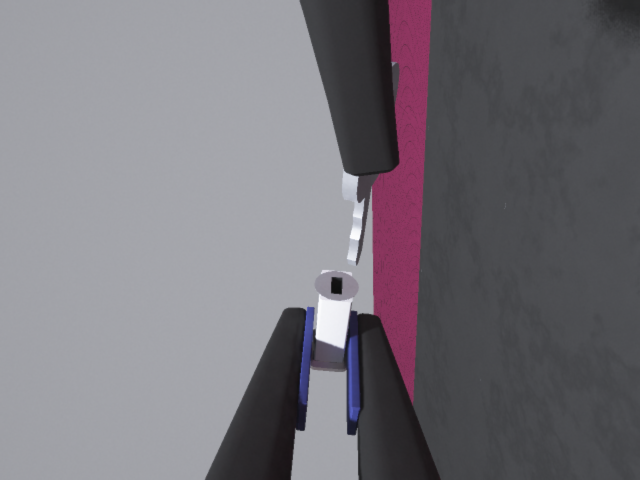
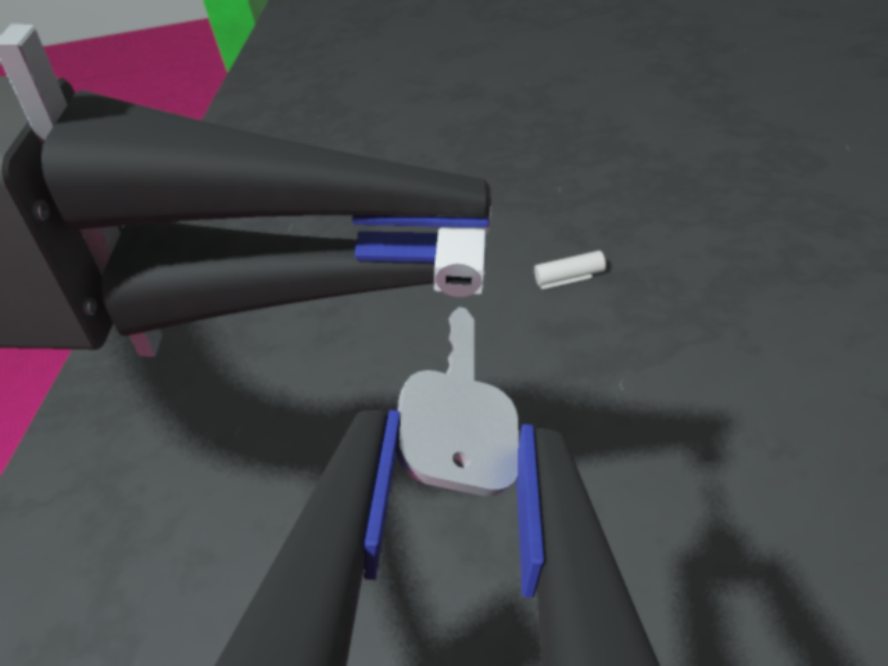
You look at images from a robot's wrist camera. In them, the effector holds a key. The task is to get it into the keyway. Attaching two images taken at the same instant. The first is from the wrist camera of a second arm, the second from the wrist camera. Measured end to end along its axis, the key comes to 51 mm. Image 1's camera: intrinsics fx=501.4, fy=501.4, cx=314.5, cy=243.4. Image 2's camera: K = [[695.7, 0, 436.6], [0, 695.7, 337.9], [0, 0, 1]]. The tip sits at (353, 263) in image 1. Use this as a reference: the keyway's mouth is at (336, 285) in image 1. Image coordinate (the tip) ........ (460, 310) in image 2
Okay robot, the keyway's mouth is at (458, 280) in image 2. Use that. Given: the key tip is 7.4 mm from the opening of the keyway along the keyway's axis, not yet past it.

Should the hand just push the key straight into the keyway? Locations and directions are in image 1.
Not yet. Tilt the key's tail end 2° closer to the camera, pivoting on its tip. Twist it 18° counterclockwise, as seen from its tail end. Move the key 3.7 mm left and 1.5 mm closer to the camera. Then guide it straight in.
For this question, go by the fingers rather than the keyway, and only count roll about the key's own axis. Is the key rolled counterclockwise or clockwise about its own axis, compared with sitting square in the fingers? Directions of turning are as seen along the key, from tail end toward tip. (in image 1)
Clockwise
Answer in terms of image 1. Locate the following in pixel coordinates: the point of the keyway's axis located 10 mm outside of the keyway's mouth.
(340, 257)
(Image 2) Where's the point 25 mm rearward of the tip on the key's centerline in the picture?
(459, 387)
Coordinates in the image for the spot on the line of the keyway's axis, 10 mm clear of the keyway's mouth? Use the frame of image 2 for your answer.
(456, 307)
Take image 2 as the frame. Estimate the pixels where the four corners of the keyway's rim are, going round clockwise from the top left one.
(445, 275), (472, 277), (471, 285), (445, 283)
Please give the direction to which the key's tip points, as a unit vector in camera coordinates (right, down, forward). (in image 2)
[0.04, -0.75, 0.66]
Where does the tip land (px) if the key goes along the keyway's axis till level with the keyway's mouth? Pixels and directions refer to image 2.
(462, 290)
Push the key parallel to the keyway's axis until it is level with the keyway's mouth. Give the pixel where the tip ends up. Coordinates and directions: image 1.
(350, 283)
